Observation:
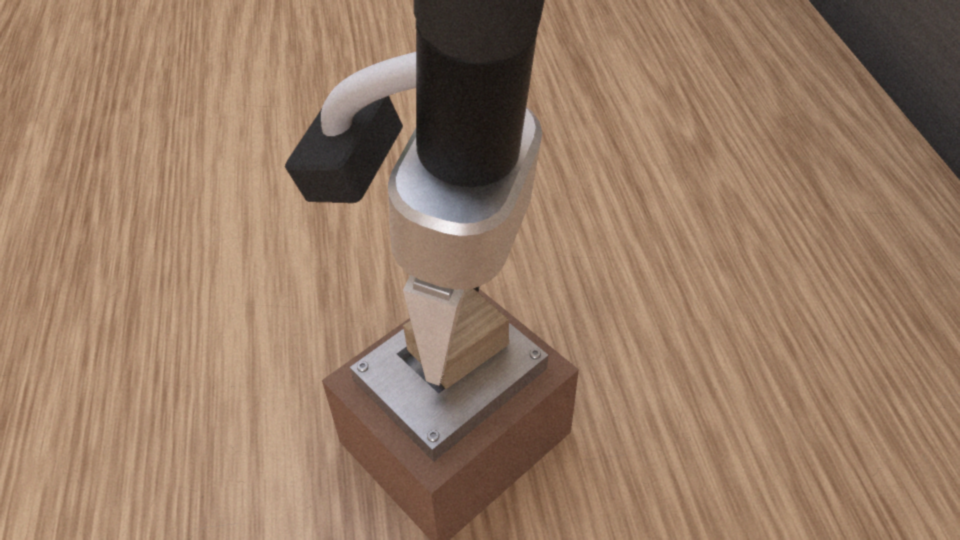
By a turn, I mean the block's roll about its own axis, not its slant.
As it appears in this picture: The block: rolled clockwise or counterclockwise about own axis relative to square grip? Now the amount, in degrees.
31° clockwise
